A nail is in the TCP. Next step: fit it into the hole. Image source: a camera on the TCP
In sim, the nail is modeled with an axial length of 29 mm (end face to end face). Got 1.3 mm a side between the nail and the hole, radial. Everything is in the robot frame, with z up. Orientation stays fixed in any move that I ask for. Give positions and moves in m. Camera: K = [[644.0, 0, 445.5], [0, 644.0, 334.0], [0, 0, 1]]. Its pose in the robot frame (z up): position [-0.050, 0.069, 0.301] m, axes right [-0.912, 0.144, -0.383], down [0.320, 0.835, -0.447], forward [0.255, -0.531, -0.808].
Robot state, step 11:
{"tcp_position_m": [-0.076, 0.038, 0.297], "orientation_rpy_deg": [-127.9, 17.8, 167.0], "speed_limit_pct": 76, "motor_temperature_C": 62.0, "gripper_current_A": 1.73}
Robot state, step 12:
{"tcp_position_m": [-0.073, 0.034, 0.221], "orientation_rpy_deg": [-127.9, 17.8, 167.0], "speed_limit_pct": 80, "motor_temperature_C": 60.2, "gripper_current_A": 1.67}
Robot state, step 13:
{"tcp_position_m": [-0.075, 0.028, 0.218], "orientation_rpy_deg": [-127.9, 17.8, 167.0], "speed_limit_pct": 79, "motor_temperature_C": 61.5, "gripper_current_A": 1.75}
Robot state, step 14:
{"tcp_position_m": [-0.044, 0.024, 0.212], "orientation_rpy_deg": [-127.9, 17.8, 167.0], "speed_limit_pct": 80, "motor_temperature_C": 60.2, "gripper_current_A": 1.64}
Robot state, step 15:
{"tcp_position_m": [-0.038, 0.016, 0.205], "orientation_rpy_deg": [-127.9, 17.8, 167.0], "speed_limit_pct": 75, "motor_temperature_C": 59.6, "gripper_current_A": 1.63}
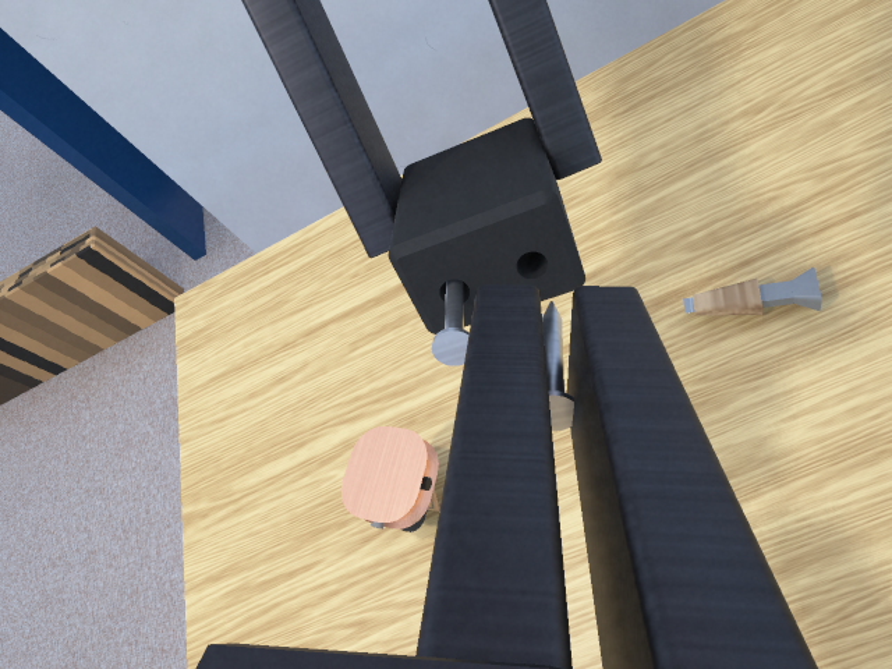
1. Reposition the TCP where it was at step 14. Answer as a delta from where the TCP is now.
[-0.006, 0.008, 0.007]
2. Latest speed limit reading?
75%
